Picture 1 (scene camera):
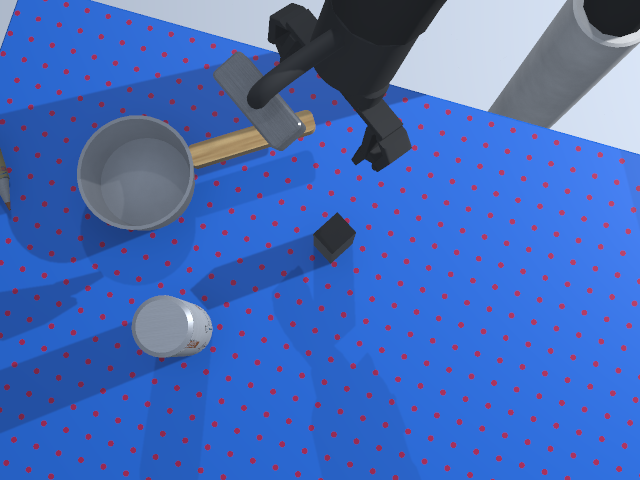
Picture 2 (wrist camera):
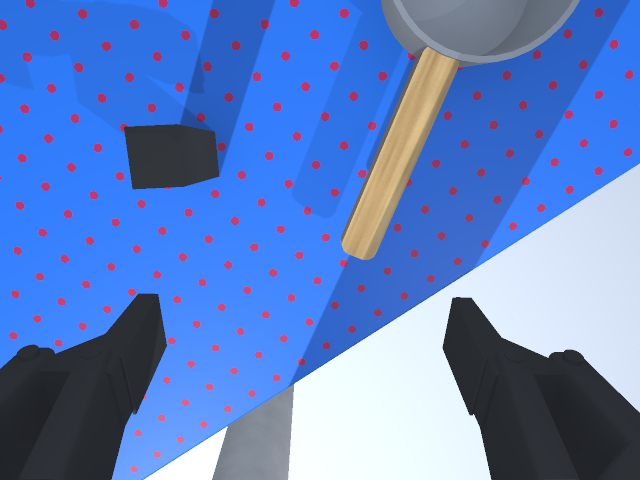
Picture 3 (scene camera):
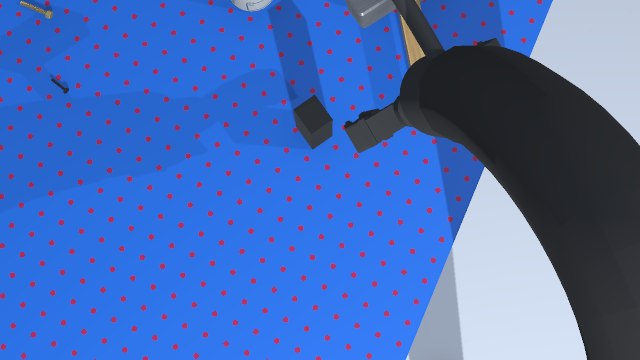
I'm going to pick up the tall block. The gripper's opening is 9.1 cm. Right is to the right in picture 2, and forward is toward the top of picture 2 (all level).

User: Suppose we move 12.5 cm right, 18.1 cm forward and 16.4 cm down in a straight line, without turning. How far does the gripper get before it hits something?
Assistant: About 19.9 cm
